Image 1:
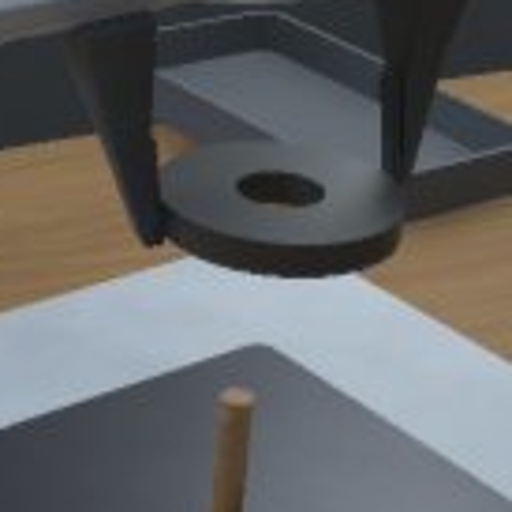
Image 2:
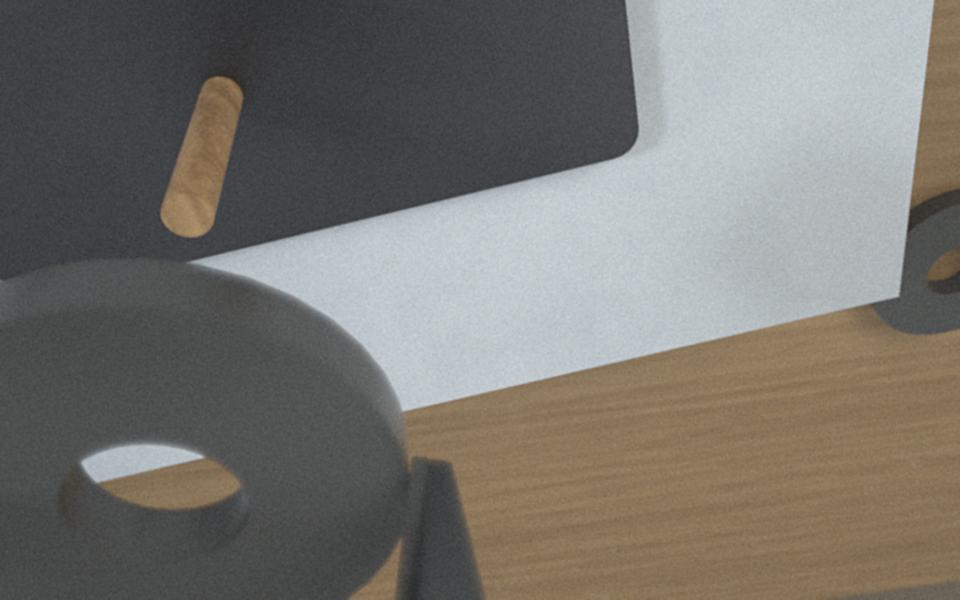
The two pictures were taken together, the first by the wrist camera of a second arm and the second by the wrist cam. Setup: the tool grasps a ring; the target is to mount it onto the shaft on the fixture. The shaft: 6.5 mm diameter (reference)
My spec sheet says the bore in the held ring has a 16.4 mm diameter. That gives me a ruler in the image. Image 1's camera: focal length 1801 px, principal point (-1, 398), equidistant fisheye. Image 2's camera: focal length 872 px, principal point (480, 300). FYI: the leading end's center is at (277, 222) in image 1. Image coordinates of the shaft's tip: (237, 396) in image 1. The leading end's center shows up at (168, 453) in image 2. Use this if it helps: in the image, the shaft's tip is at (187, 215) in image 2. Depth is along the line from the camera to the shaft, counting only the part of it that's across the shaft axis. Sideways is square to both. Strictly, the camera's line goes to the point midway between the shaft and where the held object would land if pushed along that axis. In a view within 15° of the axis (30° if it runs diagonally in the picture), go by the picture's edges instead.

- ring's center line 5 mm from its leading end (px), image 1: (280, 197)
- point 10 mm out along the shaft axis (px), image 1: (241, 351)
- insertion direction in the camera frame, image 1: [-0.02, 0.86, 0.51]
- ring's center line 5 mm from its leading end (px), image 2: (158, 494)
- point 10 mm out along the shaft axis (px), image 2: (174, 260)
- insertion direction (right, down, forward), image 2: [-0.11, -0.61, 0.79]
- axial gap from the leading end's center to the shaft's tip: 37.9 mm
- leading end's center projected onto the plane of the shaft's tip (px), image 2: (217, 236)
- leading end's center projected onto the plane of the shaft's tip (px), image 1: (260, 402)
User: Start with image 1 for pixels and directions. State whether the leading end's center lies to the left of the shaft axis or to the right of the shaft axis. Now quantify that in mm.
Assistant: 4.5 mm right
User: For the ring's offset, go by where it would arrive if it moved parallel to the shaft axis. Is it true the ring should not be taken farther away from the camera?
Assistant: No
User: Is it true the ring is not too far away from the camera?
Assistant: Yes
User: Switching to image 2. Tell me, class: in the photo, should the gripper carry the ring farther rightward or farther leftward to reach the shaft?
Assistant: It should carry it farther leftward.
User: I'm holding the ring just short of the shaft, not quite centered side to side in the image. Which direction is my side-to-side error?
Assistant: Rightward.
